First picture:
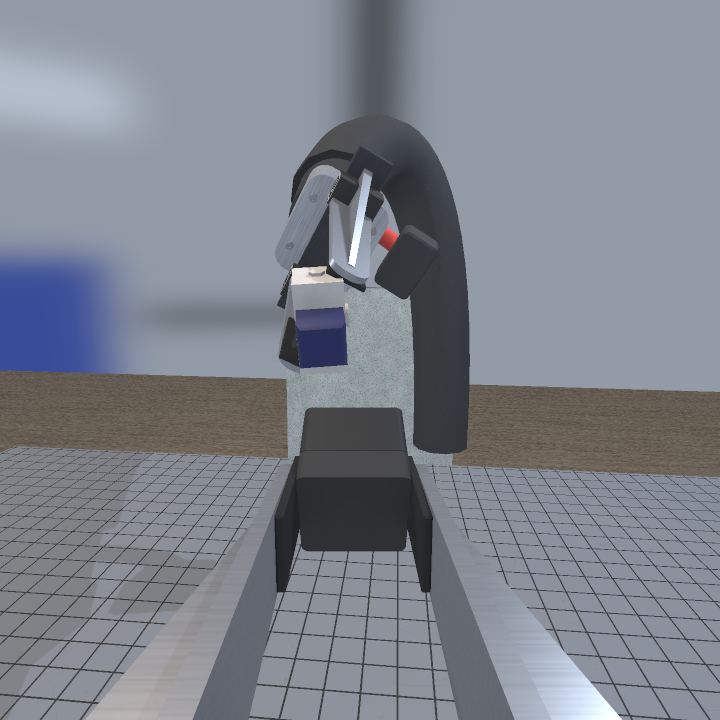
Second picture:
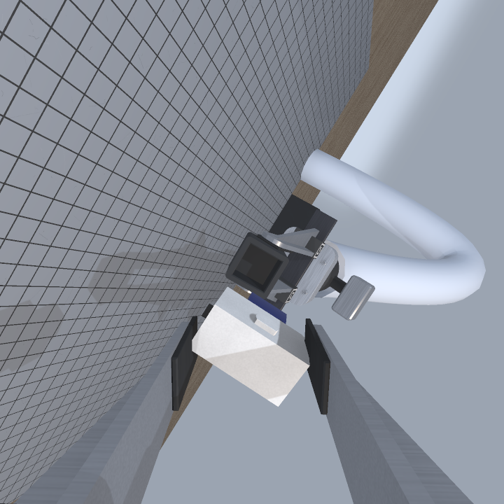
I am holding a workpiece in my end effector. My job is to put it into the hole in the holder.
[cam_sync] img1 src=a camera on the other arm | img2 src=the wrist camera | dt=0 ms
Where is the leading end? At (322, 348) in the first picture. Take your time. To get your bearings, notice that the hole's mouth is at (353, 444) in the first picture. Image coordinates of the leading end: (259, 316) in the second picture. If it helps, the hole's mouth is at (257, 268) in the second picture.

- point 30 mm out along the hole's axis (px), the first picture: (353, 390)
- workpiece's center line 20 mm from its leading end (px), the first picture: (320, 328)
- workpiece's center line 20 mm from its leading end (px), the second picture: (254, 333)
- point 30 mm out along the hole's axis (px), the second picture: (257, 279)
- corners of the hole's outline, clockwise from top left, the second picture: (250, 243), (281, 261), (263, 292), (232, 274)
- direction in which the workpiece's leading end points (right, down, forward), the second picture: [0.14, -0.20, 0.97]
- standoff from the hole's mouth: 47.1 mm
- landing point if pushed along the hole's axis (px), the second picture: (258, 290)
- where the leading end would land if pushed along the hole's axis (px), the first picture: (314, 425)
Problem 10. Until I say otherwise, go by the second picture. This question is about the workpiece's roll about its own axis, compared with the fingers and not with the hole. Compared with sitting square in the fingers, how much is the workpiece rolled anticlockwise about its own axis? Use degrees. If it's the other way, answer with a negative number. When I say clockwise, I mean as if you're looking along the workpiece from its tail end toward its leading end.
-31.0
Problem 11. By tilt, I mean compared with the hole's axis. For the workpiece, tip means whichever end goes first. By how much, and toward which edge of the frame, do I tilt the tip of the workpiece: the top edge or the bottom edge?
1.7° toward the bottom edge
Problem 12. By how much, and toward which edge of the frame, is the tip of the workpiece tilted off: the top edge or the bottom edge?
1.7° toward the top edge
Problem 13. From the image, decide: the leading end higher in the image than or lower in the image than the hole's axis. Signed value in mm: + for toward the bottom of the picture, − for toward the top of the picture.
+14.5
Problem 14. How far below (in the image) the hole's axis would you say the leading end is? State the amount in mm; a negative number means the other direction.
+14.5
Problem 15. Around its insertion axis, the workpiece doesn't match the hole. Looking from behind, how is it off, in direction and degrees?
Clockwise by 2.0°
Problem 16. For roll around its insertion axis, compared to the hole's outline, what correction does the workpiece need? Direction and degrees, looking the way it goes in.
Counterclockwise 2.0°
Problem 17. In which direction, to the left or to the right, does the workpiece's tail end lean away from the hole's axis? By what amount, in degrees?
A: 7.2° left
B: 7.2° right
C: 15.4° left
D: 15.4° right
A
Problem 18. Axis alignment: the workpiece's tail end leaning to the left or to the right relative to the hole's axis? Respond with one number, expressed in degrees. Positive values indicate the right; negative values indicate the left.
-7.2
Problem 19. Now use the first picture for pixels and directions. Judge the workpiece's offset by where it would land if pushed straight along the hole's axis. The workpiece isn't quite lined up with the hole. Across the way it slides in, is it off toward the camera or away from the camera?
toward
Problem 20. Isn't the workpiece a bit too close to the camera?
Yes
